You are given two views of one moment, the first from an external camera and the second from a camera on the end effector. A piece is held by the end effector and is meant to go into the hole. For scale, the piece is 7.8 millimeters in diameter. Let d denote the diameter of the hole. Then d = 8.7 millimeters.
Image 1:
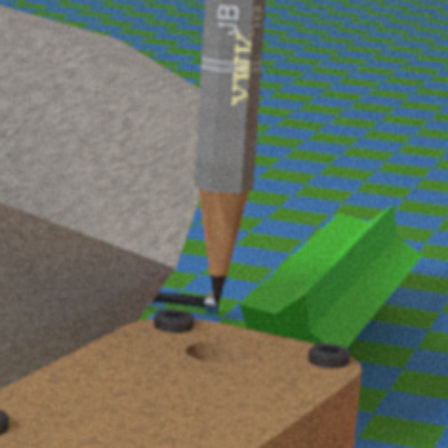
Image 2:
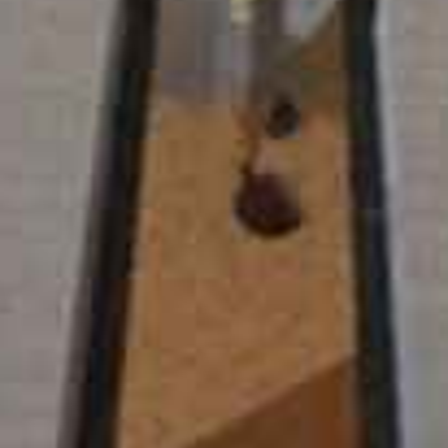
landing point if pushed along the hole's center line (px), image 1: [211, 361]
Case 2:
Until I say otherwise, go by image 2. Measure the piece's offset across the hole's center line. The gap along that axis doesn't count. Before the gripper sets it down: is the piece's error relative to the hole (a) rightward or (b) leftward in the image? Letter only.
b
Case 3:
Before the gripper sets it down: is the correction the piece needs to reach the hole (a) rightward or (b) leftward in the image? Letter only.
a
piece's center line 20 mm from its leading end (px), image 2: [249, 45]
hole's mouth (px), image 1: [217, 352]
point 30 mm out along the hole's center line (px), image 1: [236, 135]
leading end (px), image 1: [216, 302]
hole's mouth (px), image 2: [271, 203]
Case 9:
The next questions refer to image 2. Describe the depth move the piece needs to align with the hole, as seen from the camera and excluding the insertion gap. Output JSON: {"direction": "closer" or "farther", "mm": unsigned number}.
{"direction": "farther", "mm": 2.9}
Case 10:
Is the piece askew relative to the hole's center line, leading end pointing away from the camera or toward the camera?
toward
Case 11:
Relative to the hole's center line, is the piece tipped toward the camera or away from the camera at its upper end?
away
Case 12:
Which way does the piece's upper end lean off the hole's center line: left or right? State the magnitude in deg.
right, 1°
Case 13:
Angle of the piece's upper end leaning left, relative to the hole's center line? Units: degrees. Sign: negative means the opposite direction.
-1
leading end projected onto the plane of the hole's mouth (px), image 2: [246, 227]
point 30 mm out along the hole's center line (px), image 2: [272, 22]
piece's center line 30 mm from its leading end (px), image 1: [230, 76]
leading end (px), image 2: [245, 180]
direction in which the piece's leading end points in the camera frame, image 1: [-0.07, 0.99, 0.08]
